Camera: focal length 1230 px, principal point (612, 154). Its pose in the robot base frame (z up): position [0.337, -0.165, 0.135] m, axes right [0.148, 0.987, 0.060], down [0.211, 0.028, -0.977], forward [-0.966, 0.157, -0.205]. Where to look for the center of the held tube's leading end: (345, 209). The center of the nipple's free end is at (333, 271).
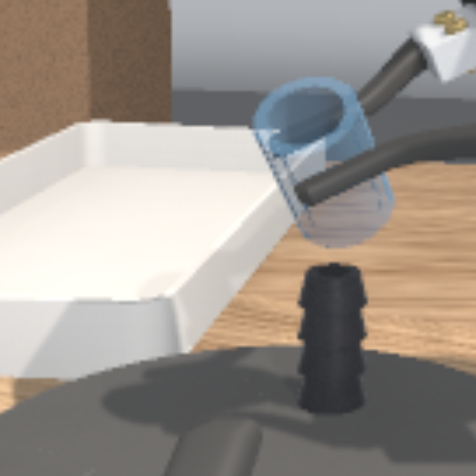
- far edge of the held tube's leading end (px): (337, 174)
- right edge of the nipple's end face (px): (360, 270)
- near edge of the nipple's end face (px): (333, 279)
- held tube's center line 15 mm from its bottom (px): (326, 164)
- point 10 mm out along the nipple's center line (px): (334, 226)
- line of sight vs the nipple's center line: 72°
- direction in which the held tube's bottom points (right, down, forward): [0.09, 0.64, 0.76]
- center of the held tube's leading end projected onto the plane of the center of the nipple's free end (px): (344, 274)
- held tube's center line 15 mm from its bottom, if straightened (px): (347, 139)
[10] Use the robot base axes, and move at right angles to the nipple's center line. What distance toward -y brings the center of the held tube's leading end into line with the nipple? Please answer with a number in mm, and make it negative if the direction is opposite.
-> +2.5
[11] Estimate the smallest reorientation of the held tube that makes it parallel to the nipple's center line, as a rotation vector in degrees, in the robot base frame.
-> [-14, -36, 0]
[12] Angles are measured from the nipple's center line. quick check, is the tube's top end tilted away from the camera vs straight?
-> no
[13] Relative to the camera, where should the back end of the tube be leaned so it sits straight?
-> Away from the camera
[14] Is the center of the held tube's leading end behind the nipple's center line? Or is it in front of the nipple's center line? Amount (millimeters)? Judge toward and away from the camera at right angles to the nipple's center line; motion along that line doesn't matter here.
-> Unclear from this view: somewhere between 9.0 mm in front and 2.0 mm behind. A closer look or another angle would help.
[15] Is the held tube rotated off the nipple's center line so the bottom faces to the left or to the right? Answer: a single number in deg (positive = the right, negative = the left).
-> +15
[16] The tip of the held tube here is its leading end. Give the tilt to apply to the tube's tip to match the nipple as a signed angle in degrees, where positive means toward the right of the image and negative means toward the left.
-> -15°
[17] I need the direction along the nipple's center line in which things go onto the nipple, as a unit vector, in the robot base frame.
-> [0.00, 0.00, -1.00]
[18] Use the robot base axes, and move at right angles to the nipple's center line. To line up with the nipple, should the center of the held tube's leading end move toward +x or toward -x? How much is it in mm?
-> Unclear from this view: probably between 11.0 mm -x and 0.0 mm. I'd look again from closer, or from another side.
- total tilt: 39°
